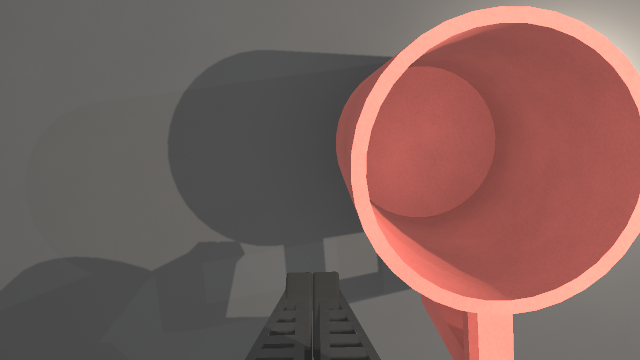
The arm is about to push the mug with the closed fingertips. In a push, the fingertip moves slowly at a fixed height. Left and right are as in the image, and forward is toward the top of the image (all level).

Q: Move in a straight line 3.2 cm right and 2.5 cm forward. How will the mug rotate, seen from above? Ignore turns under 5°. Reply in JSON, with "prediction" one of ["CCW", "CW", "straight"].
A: {"prediction": "straight"}

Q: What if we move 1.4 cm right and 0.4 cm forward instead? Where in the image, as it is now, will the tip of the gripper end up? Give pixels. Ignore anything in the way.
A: [357, 266]
